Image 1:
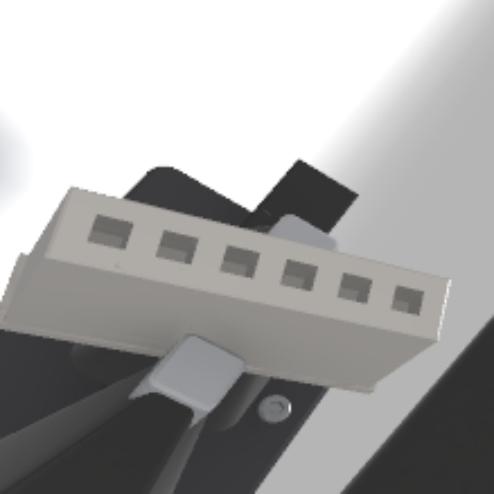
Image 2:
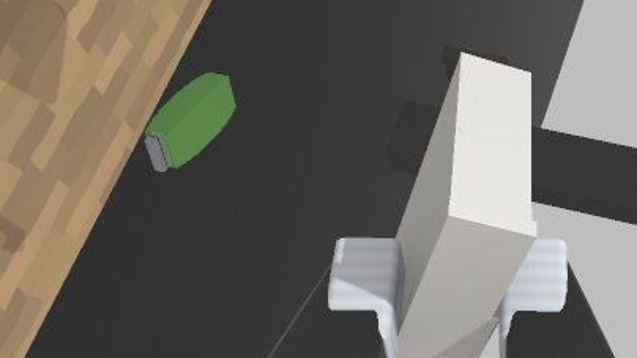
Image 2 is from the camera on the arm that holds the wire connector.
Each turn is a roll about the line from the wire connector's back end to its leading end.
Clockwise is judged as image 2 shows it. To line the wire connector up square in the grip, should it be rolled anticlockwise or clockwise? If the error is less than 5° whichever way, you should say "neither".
anticlockwise
